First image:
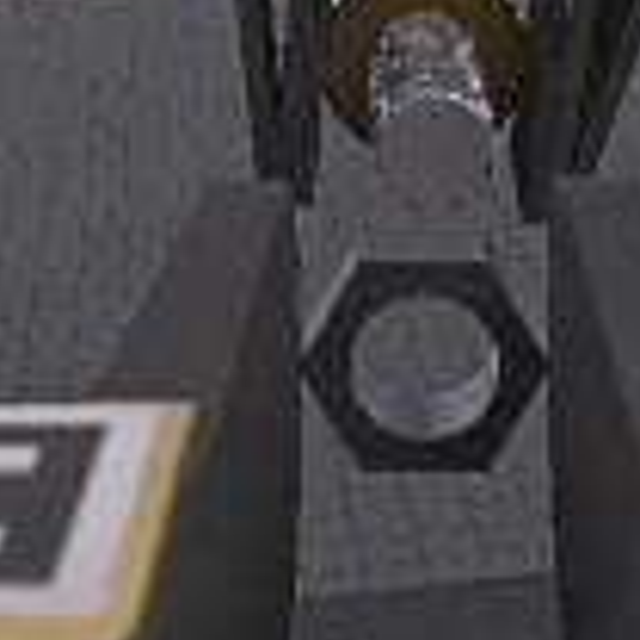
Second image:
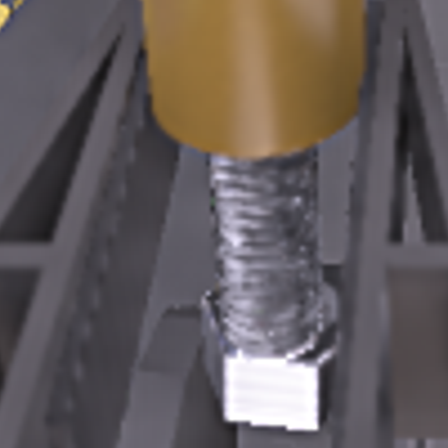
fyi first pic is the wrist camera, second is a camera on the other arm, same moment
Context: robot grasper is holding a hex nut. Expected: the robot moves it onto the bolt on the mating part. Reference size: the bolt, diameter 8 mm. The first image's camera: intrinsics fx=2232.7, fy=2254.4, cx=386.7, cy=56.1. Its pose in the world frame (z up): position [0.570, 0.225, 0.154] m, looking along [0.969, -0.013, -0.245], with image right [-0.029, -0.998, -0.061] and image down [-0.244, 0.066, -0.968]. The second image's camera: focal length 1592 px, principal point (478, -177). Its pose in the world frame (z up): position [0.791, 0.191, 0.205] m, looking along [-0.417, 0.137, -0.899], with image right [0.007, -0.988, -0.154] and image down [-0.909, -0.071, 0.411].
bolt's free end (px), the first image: (435, 151)
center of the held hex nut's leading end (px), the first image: (423, 329)
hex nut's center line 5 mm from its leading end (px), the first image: (423, 357)
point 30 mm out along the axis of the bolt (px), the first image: (459, 334)
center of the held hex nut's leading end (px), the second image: (287, 306)
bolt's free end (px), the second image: (272, 327)
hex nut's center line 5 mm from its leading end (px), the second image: (287, 353)
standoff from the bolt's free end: 6.4 mm
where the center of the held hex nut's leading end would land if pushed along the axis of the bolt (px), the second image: (284, 247)
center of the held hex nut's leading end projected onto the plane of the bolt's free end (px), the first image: (420, 291)

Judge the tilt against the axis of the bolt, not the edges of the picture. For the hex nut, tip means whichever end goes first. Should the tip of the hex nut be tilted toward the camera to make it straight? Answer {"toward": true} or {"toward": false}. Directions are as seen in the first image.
{"toward": true}

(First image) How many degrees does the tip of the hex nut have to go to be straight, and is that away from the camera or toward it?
3°, toward the camera

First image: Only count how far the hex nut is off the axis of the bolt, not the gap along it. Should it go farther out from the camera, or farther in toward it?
Farther in toward the camera, 9.1 mm.

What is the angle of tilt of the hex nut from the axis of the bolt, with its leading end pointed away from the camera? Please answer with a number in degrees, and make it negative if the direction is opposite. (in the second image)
+2

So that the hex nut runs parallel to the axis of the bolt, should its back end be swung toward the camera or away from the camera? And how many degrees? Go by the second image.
away, 2°
